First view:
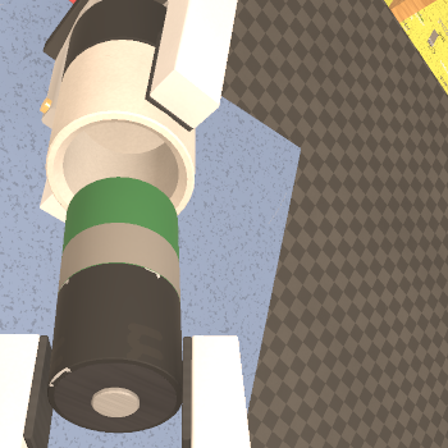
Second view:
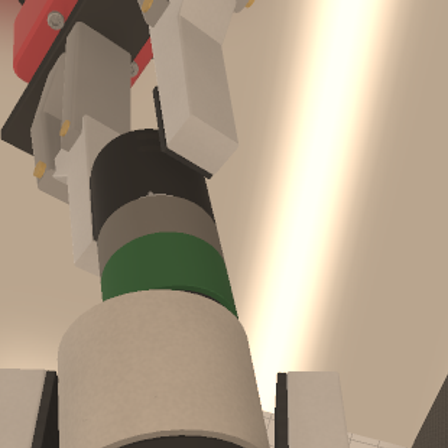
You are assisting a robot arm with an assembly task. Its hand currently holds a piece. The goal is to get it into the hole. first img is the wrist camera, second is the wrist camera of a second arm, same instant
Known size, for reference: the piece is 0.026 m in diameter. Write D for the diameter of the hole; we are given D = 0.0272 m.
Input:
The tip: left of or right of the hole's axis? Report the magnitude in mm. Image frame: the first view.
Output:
1.4 mm right
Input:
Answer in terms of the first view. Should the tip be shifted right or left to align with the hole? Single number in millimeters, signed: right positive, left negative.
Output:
-1.4
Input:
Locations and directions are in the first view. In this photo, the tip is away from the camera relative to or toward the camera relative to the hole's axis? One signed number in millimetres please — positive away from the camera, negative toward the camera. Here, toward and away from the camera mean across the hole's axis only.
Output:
+5.5
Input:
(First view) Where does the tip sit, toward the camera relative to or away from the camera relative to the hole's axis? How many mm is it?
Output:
5.5 mm away
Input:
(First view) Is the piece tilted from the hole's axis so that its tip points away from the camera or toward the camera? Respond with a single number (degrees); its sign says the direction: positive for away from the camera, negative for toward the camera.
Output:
0
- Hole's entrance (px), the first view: (120, 178)
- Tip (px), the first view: (122, 221)
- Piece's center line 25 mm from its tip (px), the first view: (119, 301)
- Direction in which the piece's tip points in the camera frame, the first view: [-0.03, -0.82, 0.57]
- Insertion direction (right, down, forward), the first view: [0.01, -0.83, 0.56]
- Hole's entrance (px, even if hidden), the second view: (154, 356)
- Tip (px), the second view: (173, 335)
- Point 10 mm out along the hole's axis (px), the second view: (150, 316)
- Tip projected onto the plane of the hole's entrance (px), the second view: (178, 368)
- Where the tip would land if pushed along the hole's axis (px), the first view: (124, 198)
